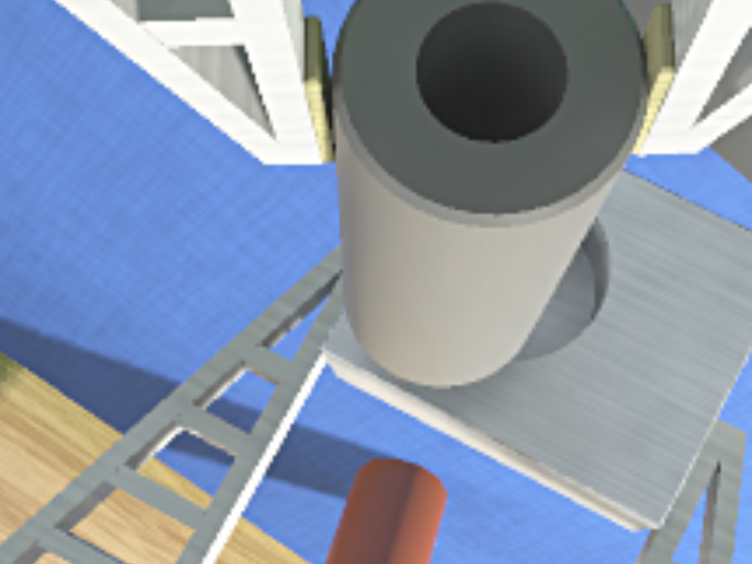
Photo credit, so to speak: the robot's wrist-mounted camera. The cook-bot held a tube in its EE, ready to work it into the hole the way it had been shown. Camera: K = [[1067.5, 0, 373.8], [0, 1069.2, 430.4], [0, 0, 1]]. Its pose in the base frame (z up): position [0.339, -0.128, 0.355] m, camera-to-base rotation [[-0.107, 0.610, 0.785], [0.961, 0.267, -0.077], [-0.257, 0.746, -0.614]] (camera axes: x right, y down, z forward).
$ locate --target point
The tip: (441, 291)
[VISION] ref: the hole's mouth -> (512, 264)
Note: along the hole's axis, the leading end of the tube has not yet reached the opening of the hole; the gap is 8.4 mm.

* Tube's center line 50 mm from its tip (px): (488, 86)
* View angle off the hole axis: 16 deg
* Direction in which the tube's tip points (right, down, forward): [-0.01, 0.18, 0.98]
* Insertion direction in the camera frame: [0.07, 0.11, 0.99]
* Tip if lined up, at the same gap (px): (516, 246)
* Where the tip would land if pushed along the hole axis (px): (441, 307)
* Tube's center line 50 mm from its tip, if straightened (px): (434, 131)
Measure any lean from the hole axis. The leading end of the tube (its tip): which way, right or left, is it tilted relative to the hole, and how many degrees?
Left, 5°
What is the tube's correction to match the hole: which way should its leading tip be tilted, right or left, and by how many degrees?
Right, 5 degrees
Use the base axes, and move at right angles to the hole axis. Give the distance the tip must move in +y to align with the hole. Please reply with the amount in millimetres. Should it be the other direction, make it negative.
7.3
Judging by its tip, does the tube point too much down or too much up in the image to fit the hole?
down
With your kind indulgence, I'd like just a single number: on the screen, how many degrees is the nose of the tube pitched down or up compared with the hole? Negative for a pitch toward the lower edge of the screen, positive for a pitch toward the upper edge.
-4°
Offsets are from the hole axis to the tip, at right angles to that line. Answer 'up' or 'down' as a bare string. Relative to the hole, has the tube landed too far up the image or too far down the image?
down
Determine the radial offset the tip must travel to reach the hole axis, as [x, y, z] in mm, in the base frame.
[-4.4, 7.3, -6.4]
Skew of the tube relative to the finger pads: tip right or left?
Left
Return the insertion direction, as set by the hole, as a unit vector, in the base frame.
[0.84, 0.02, -0.54]
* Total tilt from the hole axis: 6 deg
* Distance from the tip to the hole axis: 10.7 mm
